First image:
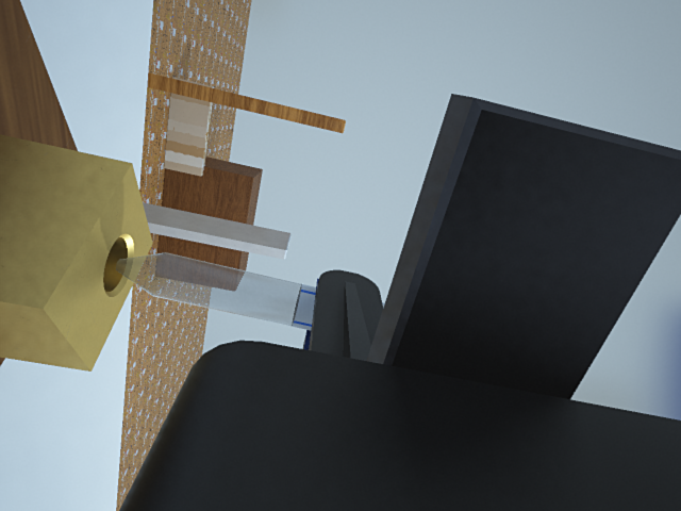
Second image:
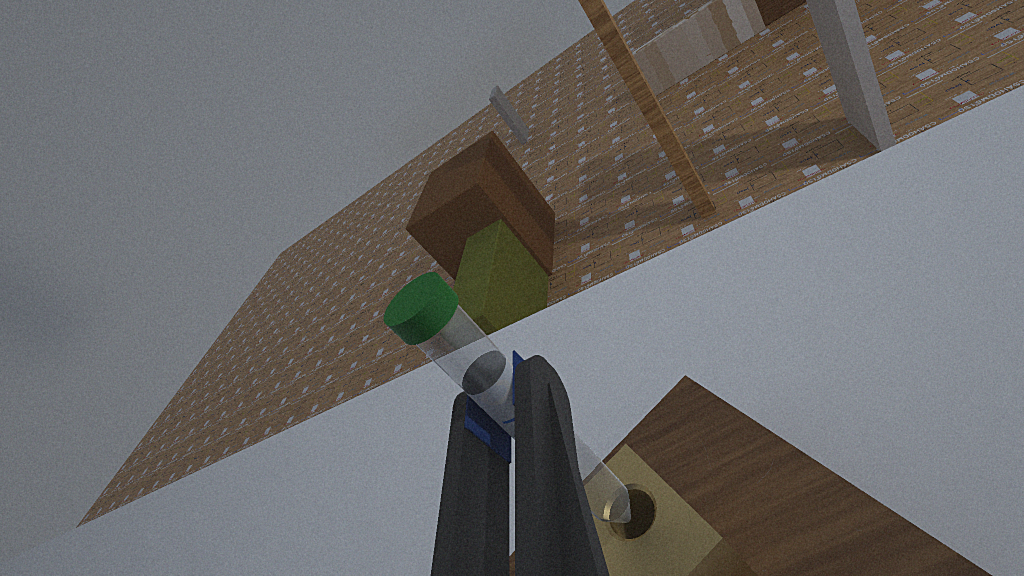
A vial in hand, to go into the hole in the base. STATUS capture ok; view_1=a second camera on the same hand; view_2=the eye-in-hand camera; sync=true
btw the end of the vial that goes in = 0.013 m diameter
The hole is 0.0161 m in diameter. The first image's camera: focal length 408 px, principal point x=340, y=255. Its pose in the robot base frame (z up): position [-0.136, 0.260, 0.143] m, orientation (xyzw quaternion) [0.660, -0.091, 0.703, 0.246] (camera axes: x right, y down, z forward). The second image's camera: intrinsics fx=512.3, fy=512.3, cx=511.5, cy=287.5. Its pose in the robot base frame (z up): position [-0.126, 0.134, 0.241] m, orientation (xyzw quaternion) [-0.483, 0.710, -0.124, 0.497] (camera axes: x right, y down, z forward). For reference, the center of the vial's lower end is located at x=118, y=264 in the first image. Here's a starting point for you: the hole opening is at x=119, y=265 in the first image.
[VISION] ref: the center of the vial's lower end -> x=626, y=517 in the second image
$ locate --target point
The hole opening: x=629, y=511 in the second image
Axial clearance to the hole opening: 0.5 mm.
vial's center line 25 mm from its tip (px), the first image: x=206, y=284
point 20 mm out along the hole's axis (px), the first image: x=189, y=278
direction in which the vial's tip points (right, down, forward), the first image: [-0.96, -0.23, -0.13]
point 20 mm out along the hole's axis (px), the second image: x=597, y=481
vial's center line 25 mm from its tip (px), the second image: x=588, y=479
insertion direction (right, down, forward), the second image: [0.59, 0.66, 0.48]
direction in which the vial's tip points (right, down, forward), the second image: [0.55, 0.67, 0.49]
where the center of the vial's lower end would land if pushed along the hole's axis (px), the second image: x=627, y=518
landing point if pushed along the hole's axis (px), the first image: x=116, y=264
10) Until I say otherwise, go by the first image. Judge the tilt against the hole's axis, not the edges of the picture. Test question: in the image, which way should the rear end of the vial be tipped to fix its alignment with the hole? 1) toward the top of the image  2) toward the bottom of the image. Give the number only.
1
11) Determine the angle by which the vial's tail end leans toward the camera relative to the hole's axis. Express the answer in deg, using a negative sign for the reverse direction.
-1
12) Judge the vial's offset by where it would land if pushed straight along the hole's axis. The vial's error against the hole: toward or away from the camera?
Toward
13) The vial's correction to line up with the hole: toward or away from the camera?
Away
